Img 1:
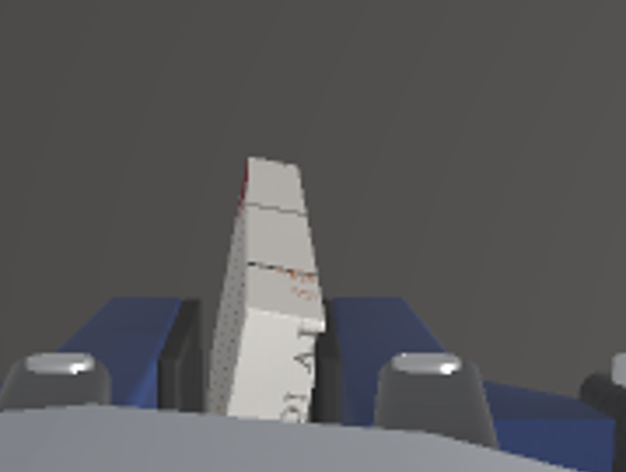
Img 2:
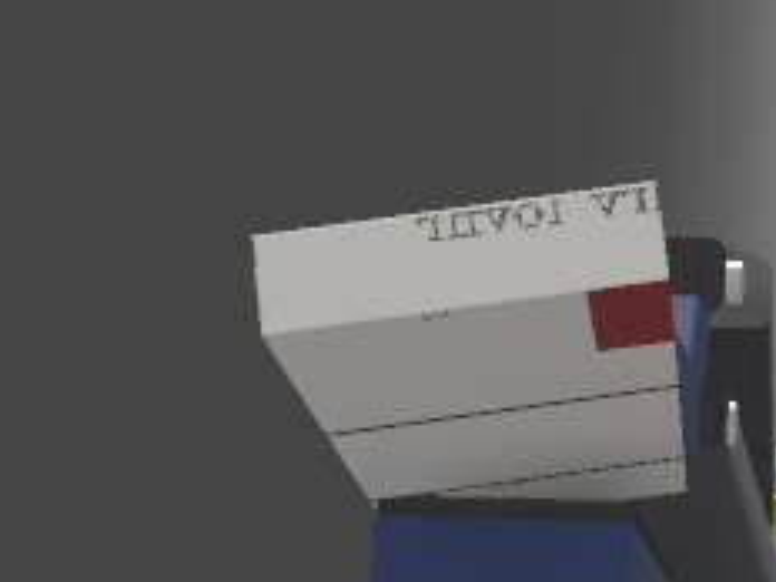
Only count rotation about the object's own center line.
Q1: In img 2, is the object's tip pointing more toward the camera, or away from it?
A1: Toward

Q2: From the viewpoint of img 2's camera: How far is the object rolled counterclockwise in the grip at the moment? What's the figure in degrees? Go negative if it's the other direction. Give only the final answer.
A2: 11

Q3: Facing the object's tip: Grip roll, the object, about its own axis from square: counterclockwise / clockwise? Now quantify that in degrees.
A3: Counterclockwise, 11 deg

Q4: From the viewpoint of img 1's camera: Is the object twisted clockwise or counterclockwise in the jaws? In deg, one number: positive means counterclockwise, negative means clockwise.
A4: -11

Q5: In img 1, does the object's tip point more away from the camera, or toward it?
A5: Away
